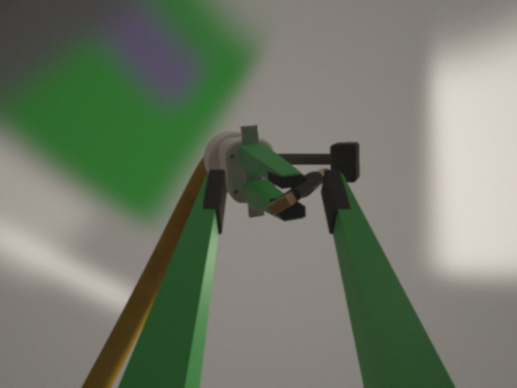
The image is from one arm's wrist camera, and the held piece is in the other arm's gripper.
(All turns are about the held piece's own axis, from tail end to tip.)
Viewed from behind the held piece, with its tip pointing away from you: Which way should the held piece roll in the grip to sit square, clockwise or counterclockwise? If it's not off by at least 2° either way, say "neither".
counterclockwise

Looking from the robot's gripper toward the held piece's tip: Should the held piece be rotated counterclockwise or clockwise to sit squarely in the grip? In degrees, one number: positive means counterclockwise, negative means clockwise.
28.7

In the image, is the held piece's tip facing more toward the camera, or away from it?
toward
